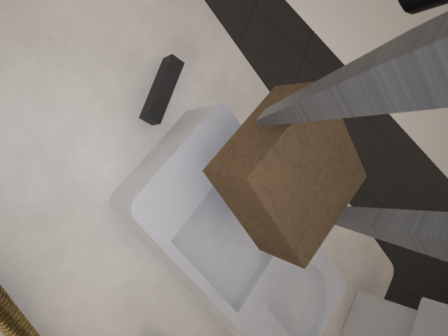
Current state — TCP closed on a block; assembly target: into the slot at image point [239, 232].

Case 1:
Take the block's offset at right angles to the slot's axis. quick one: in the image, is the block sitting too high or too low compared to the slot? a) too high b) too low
a

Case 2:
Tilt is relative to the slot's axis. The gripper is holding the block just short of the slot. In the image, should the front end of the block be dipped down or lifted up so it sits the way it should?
down
